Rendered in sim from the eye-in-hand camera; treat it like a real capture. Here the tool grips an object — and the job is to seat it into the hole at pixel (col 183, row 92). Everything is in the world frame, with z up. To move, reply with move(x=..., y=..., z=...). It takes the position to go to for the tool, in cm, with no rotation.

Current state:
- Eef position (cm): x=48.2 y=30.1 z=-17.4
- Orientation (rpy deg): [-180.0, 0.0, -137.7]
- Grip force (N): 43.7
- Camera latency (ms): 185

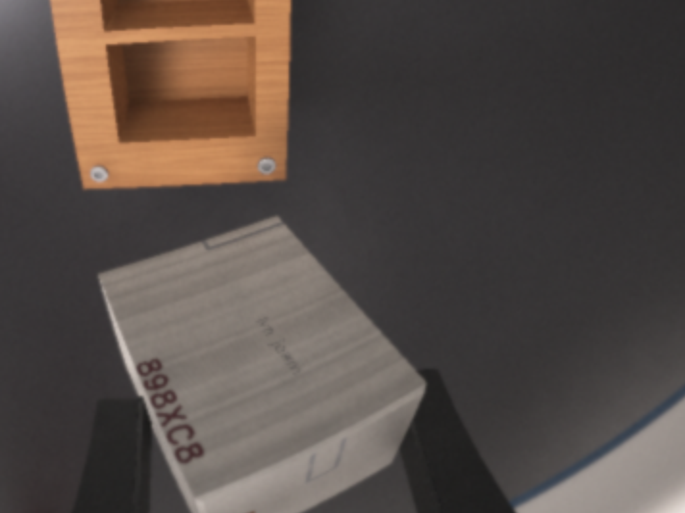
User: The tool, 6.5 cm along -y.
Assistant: move(x=48.2, y=23.6, z=-17.4)
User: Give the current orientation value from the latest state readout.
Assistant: [-180.0, 0.0, -137.7]
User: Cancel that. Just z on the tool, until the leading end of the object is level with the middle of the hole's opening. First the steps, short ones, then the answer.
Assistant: Now at x=48.2 y=30.1 z=-17.4
Move by x=0.0 y=0.0 z=-4.7
x: 48.2 + 0.0 = 48.2
y: 30.1 + 0.0 = 30.1
z: -17.4 - 4.7 = -22.1
Answer: move(x=48.2, y=30.1, z=-22.1)
